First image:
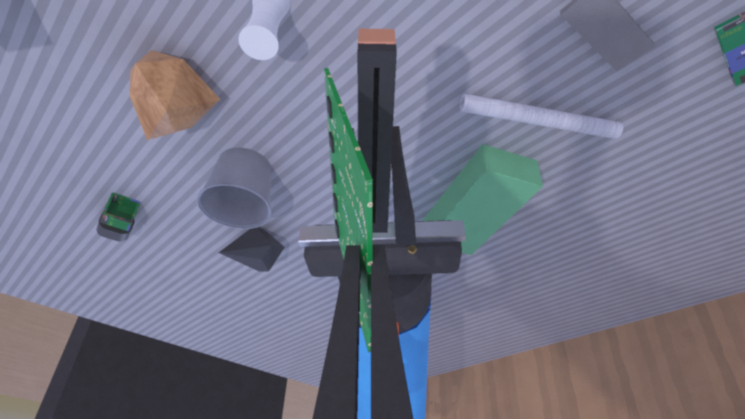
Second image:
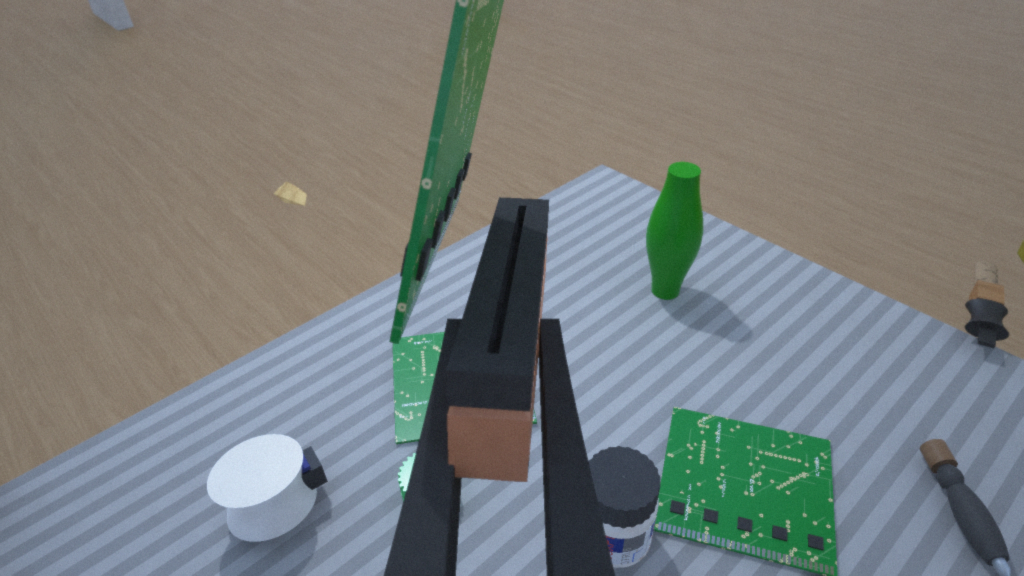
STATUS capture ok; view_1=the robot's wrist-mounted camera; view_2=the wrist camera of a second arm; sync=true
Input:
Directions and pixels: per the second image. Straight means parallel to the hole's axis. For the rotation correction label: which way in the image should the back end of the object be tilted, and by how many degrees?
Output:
Left, 13°

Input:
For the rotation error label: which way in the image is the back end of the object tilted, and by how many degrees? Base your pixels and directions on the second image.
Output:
Right, 13°

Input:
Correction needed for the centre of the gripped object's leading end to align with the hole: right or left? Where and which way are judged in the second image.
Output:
Right

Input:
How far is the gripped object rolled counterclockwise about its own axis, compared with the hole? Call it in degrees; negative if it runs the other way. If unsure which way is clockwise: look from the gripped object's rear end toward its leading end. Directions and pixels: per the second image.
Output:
+1

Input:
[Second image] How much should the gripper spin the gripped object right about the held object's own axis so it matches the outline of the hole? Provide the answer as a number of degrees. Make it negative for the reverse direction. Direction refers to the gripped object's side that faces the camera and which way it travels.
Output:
-1

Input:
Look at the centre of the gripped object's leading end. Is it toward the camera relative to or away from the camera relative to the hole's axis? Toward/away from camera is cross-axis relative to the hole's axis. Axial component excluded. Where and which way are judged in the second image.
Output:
Away

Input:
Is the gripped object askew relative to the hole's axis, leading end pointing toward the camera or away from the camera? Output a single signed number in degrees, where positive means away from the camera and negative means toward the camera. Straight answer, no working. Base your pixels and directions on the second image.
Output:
+1
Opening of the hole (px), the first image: (374, 154)
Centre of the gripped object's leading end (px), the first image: (331, 154)
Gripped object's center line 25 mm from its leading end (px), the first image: (342, 191)
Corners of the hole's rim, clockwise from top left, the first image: (373, 70), (379, 70), (375, 221), (370, 221)
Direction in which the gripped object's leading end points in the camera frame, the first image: [-0.23, -0.63, 0.74]
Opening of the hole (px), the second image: (511, 262)
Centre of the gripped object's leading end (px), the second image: (431, 256)
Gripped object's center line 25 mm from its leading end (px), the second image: (455, 145)
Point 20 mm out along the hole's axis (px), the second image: (513, 171)
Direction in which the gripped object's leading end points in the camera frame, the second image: [-0.25, 0.85, 0.46]
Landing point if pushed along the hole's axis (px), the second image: (431, 258)
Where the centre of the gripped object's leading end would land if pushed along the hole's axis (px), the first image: (331, 154)

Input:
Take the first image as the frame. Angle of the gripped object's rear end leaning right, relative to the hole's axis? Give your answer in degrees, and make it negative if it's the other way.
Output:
+13

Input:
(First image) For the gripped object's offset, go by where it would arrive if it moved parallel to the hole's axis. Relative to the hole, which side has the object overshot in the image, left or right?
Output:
Left
